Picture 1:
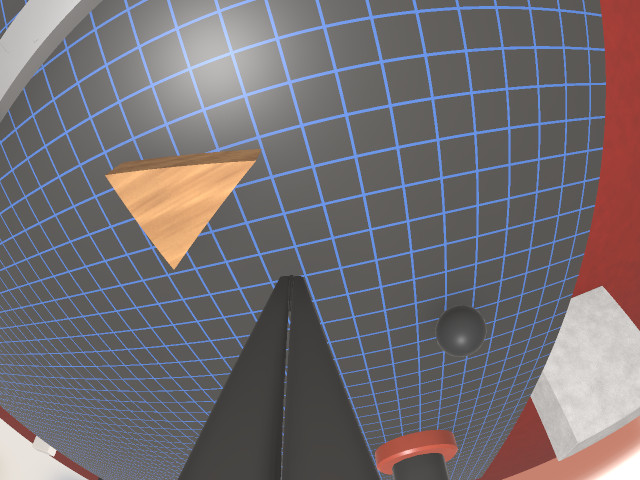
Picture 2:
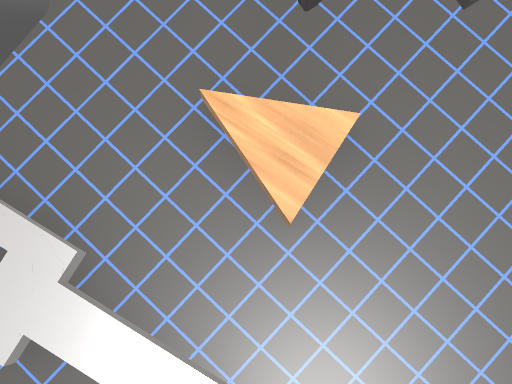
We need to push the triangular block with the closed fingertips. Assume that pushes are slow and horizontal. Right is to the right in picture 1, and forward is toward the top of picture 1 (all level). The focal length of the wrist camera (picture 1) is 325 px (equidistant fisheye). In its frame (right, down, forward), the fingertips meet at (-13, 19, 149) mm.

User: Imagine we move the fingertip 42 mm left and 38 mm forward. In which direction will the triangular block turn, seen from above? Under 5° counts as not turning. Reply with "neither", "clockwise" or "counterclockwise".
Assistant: neither

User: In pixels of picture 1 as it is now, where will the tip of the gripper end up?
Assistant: (188, 209)
